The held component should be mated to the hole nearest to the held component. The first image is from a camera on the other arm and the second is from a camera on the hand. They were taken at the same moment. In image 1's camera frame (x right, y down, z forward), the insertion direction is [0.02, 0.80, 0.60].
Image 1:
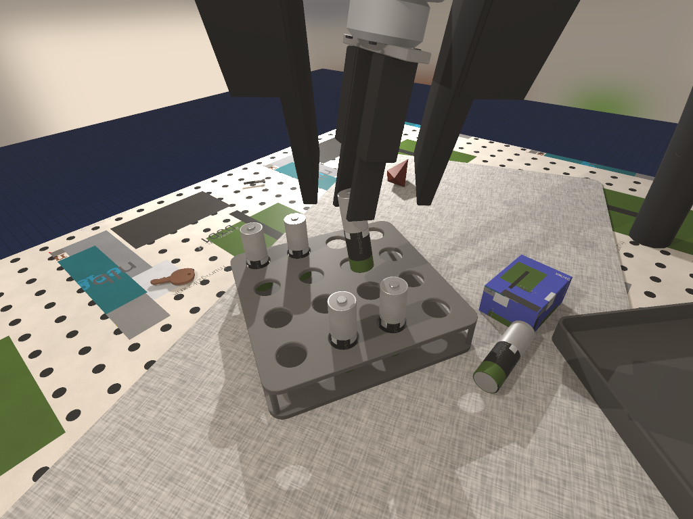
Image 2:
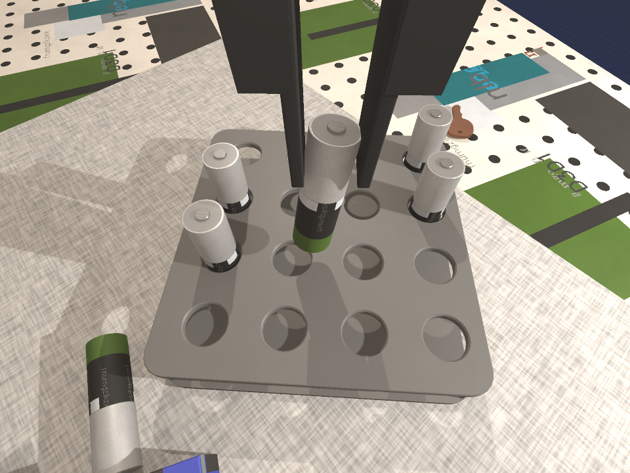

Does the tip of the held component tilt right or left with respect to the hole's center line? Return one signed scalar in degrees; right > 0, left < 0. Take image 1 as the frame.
8
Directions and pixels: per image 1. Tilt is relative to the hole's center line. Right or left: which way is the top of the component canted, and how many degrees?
Left, 8 degrees
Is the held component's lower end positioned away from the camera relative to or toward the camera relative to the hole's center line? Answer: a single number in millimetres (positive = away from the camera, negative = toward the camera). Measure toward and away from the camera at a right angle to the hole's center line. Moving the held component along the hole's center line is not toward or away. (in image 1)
10
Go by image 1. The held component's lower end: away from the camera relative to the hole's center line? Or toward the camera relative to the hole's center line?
away
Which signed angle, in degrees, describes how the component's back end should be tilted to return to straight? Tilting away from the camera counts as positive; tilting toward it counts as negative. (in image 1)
-5°
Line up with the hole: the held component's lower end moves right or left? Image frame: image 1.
right
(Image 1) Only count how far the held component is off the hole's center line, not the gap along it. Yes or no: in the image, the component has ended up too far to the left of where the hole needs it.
Yes
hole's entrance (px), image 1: (370, 290)
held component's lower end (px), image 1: (362, 266)
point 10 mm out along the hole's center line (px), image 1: (370, 281)
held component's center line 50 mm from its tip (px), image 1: (353, 215)
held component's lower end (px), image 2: (311, 237)
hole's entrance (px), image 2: (291, 257)
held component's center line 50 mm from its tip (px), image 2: (327, 168)
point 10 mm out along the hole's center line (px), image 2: (290, 249)
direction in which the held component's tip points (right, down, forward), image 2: [-0.14, 0.59, 0.79]
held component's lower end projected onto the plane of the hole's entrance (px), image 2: (312, 254)
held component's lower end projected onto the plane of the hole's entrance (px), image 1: (362, 283)
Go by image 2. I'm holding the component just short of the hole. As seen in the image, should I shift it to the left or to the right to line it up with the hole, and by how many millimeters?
To the left, 12 mm
